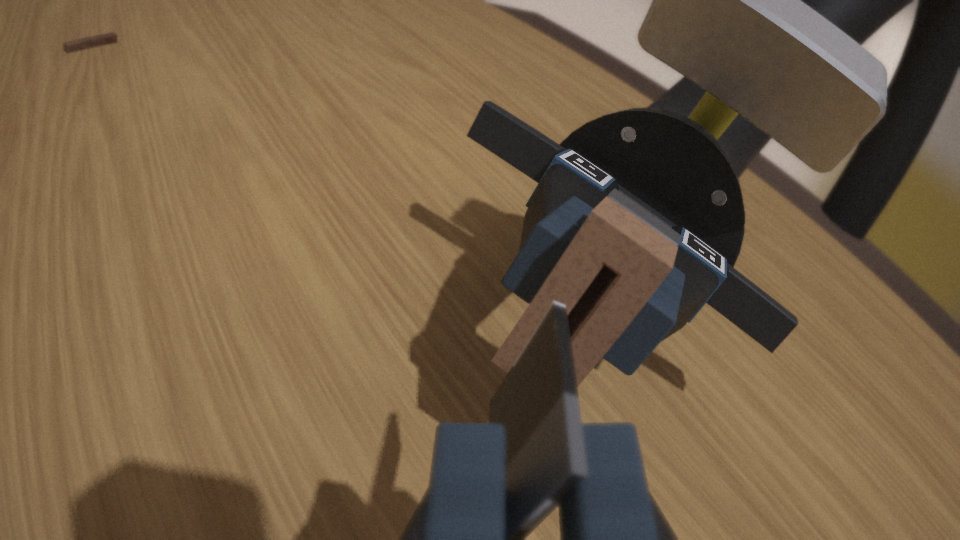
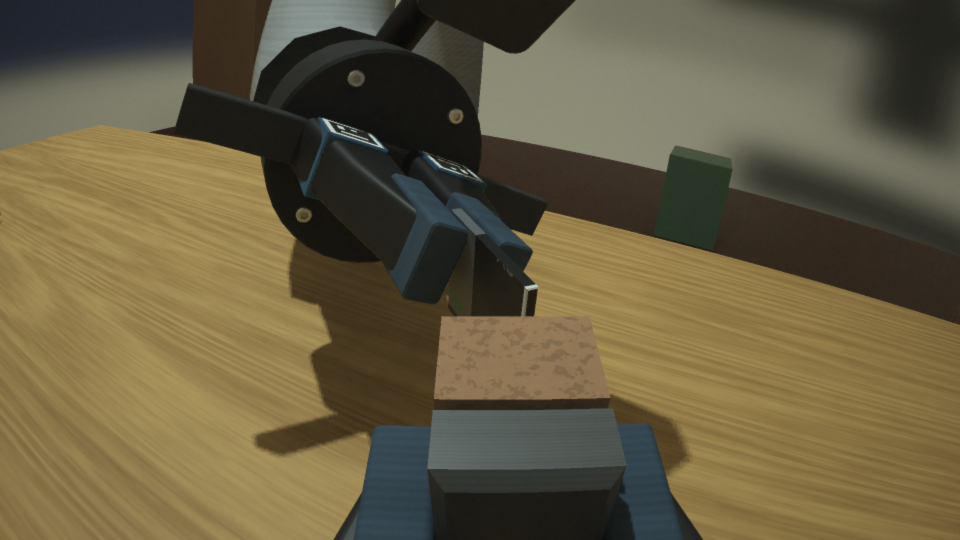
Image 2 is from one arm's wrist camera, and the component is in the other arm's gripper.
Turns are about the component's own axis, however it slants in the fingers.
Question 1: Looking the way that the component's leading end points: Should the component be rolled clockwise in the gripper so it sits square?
No
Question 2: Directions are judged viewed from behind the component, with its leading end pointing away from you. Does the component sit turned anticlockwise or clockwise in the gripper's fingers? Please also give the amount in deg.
Clockwise, 24°
